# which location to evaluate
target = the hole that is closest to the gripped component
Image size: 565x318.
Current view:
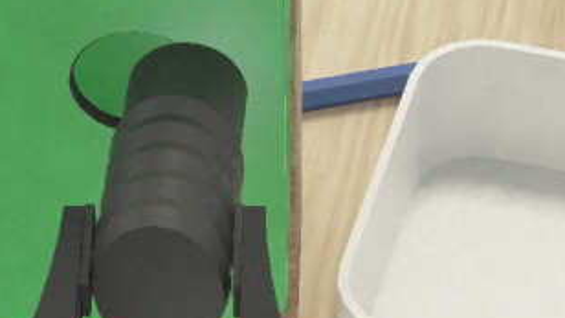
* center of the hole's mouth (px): (136, 83)
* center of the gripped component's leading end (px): (188, 85)
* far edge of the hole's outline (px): (132, 130)
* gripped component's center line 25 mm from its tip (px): (177, 162)
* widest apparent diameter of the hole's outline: 129 px
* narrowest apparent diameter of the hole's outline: 96 px
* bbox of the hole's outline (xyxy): [72, 34, 200, 130]
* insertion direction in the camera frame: [0.01, -0.63, 0.77]
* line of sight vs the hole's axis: 42 deg
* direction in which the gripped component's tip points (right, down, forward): [0.05, -0.63, 0.78]
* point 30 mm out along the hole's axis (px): (126, 176)
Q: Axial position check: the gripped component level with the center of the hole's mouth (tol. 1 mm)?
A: yes
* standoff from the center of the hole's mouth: 0.7 mm
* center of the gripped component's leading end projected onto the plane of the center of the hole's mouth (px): (188, 83)
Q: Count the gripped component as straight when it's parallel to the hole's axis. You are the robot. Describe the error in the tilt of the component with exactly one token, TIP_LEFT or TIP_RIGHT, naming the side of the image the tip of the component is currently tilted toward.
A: TIP_RIGHT
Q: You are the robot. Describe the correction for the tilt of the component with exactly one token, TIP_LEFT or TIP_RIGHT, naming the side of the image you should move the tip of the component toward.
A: TIP_LEFT
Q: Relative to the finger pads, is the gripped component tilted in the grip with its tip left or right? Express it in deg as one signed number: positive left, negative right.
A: -3
